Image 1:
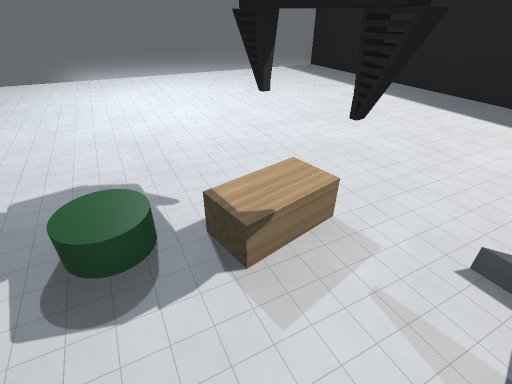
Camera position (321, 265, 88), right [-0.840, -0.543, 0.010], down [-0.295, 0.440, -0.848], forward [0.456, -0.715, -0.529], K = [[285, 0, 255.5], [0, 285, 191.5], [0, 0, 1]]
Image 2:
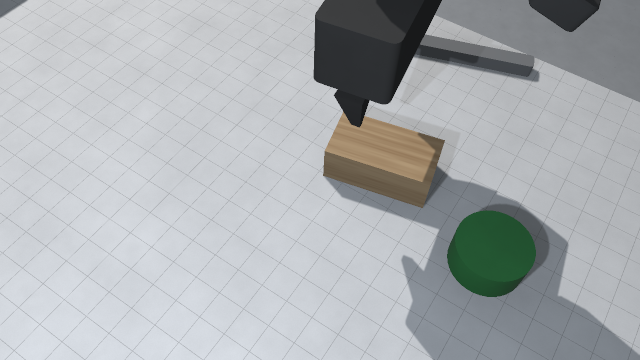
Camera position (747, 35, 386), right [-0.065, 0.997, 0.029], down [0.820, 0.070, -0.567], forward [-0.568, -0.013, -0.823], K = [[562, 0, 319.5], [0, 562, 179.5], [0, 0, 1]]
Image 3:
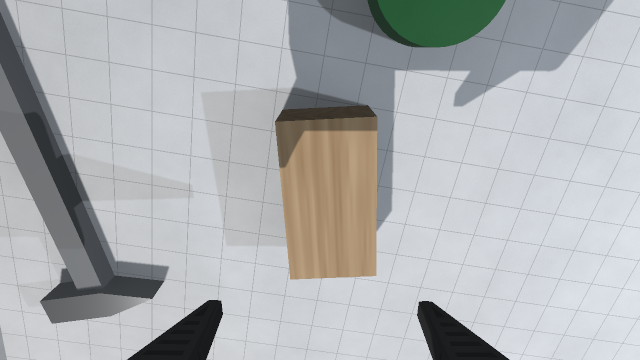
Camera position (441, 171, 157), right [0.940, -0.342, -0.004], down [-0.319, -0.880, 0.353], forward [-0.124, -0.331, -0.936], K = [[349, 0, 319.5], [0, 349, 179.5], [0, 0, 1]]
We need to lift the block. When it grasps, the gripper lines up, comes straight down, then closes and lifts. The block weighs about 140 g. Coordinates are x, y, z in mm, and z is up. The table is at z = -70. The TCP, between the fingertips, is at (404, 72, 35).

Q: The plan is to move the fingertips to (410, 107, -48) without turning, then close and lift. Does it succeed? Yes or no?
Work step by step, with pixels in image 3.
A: Open fingertips: (241, 169) and (377, 170)
Their height above the table: 22 mm
Way in: clear.
The fingers overlap it by 18 mm from their tips.
Width at the pads: 55 mm
Once gripped, the pads press on it about 5° from head-on.
Weight: about 140 g
Center of mass: (329, 192), 16 mm horizontally from the middle of where it's gripped
The pads can hold that.
Answer: Yes

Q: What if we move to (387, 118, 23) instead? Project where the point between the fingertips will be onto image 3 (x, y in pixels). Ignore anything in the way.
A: (245, 217)

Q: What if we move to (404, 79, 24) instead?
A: (314, 278)
